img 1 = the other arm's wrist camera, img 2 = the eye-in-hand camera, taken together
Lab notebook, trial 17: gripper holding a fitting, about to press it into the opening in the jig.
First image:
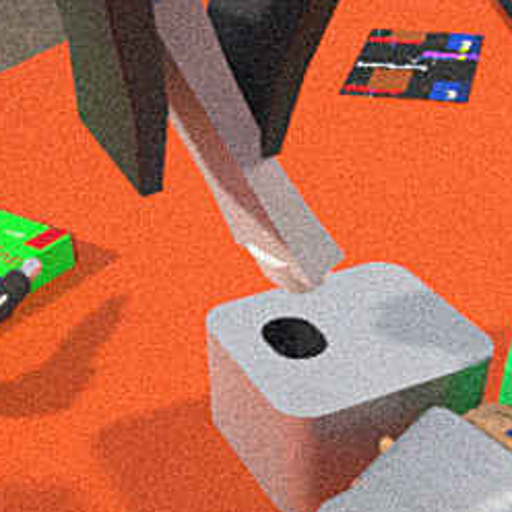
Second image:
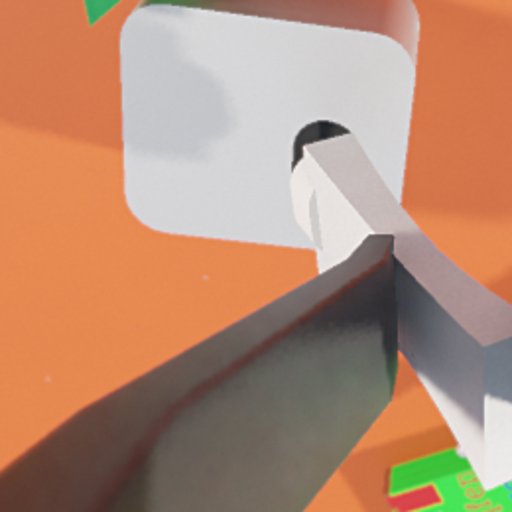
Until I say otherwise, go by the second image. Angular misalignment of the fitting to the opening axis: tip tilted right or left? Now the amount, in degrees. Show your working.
Tip at [321, 189]
50 mm back along its center line: [451, 339]
If it were straight, that would be at [286, 355]
The difference has a component of 159.5 px right
At about 6.79 px/mm, that's 159.5 / 6.79 = 23.5 mm
Its tail end leans asin(23.5 / 50) = 28° that way, so its tip points left
=> left, 28°
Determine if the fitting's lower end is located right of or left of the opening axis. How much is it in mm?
right, 0.6 mm
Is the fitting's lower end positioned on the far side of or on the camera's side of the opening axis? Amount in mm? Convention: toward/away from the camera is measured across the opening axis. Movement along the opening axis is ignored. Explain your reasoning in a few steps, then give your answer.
The second image: tip at [321, 189], opening at [325, 161]
The first image: tip at [300, 268], opening at [293, 337]
Let g be the gap along the axis, d the offset away from the second image's camera, and s the offset to the right in the second image
s ≈ 0.6 mm
In the second image it looks 5.2 mm out along the axis: 0.47 g + 0.88 d = 5.2
In the first image it looks 14.3 mm out along the axis: 0.83 g + 0.52 d - 0.2 s = 14.3
Solving: g = 20.5 mm, d = -5.1 mm
=> camera's side, 5.1 mm
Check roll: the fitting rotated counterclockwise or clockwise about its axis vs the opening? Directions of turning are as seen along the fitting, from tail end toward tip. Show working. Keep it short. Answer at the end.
Across its tip, its midline runs from [292, 198] to [350, 181]
Matched to the opening, that would run from [292, 193] to [350, 186]
So it's rolled about 10° counterclockwise
=> counterclockwise
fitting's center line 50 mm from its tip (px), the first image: [182, 74]
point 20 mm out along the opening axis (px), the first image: [294, 258]
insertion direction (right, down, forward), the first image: [0.03, 0.72, 0.69]
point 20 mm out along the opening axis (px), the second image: [314, 211]
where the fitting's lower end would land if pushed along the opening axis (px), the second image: [332, 140]
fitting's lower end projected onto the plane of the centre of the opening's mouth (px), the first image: [299, 349]
